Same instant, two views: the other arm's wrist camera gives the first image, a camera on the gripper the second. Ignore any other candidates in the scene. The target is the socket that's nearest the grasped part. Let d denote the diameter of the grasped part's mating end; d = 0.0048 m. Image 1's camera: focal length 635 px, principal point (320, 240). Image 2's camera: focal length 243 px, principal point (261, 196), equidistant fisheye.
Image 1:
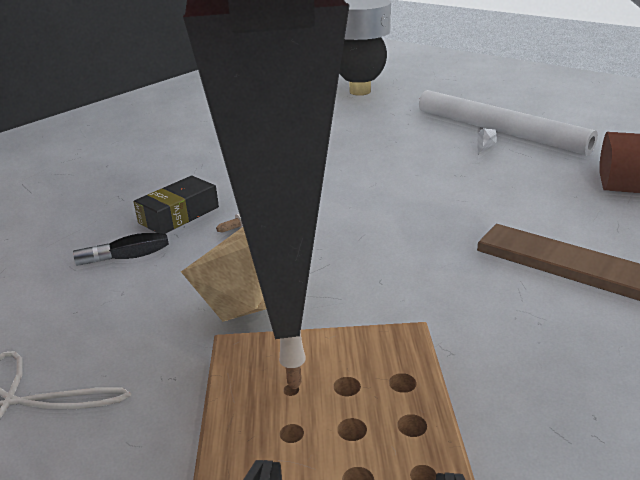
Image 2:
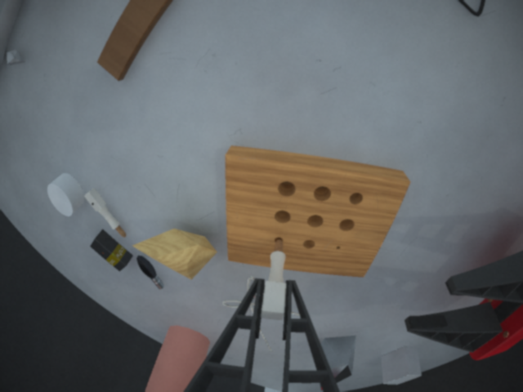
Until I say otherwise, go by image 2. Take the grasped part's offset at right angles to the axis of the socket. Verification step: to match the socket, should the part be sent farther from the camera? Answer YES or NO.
YES
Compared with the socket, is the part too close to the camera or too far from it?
Too close
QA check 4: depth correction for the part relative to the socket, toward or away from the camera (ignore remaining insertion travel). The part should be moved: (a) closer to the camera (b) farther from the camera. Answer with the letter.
b
